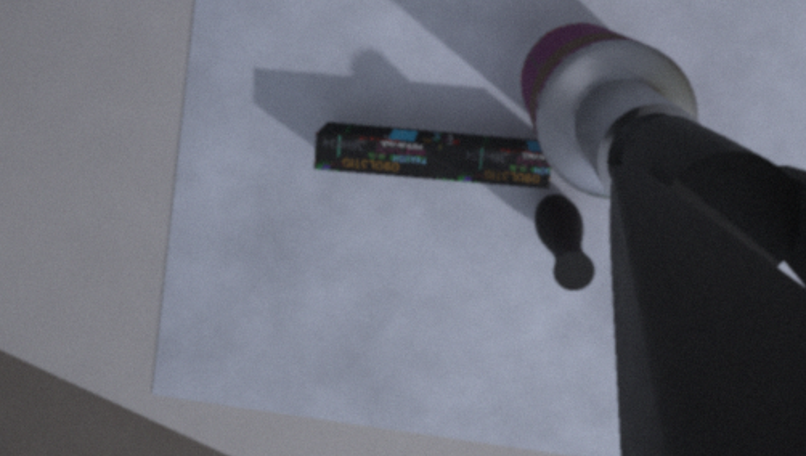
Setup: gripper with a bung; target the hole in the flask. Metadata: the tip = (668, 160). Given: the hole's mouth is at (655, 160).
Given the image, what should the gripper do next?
Shift the bung 3 mm down in the image. Then guide it straight in.
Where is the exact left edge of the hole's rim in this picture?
(607, 160)
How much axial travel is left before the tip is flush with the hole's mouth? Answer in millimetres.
11 mm
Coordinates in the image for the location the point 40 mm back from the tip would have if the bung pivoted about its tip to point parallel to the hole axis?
(727, 217)
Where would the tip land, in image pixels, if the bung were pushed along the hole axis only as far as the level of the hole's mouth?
(656, 149)
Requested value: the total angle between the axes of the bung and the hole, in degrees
0°
